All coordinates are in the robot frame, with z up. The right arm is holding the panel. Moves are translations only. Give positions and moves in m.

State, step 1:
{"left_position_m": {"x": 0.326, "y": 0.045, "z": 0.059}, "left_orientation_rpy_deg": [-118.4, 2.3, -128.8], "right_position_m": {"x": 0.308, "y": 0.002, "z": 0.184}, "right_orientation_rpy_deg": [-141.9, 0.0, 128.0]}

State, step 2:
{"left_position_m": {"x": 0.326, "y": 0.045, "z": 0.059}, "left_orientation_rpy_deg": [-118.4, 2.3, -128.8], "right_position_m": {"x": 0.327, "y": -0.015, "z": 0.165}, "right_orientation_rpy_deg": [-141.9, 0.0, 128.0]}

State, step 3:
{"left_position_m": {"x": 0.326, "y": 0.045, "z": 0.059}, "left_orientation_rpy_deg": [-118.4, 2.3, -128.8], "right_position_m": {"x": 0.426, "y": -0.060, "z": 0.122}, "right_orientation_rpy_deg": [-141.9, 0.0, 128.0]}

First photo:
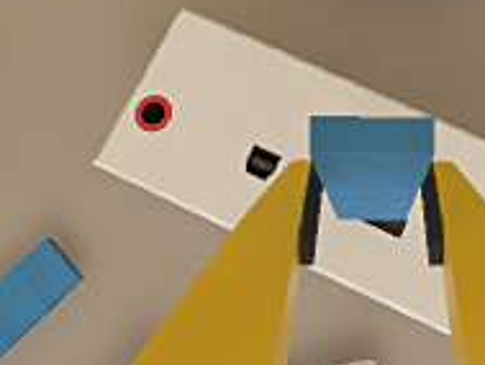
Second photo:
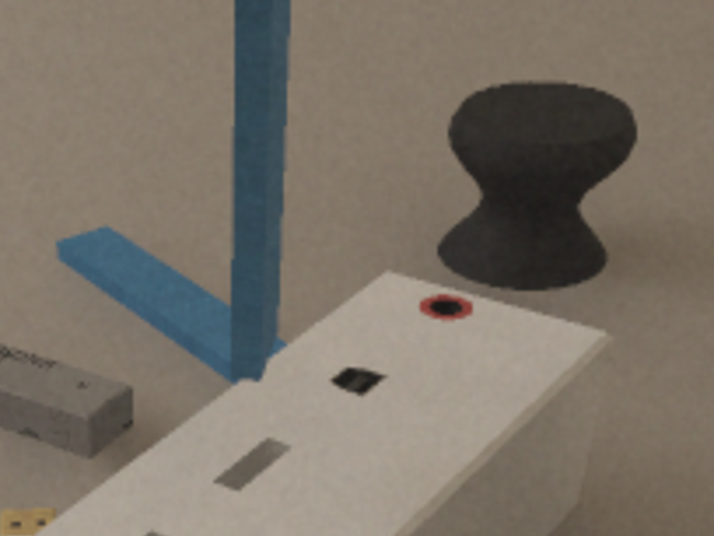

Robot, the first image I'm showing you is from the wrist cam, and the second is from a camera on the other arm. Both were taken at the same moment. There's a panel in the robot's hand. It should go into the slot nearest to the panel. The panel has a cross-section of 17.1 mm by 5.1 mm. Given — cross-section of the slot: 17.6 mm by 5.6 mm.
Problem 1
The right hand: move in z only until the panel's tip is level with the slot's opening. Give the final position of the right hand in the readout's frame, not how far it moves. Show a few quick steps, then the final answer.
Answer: Now at {"x": 0.426, "y": -0.060, "z": 0.122}
Move by {"x": 0.000, "y": 0.000, "z": -0.020}
x: 0.426 + 0.000 = 0.426
y: -0.060 + 0.000 = -0.060
z: 0.122 - 0.020 = 0.102
=> {"x": 0.426, "y": -0.060, "z": 0.102}
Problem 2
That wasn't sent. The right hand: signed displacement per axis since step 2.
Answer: {"x": 0.099, "y": -0.045, "z": -0.043}
